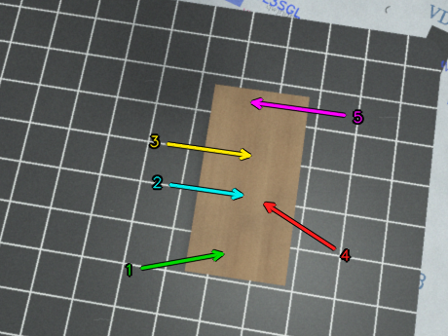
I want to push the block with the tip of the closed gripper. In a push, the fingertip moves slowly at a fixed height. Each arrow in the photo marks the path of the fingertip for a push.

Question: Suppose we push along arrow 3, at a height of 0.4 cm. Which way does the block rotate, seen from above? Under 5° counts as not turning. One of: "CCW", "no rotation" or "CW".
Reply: CW
